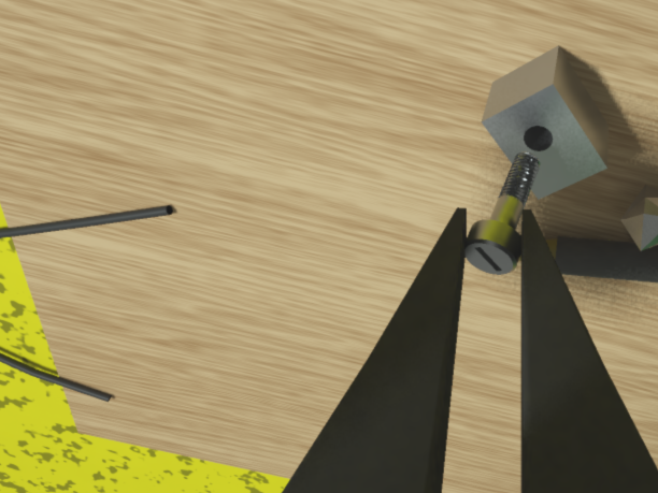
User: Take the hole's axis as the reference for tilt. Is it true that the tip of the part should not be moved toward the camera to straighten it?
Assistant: Yes
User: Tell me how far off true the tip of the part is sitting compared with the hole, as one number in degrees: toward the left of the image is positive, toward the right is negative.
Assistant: -9.1°
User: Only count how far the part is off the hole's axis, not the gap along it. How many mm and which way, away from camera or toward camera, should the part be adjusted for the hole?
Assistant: 2.3 mm toward the camera.
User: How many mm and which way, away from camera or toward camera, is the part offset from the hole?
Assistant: 2.3 mm away from the camera.
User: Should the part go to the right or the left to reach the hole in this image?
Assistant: The right
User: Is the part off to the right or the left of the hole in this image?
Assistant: The left
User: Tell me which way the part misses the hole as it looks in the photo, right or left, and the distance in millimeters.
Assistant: Left, 1.9 millimeters
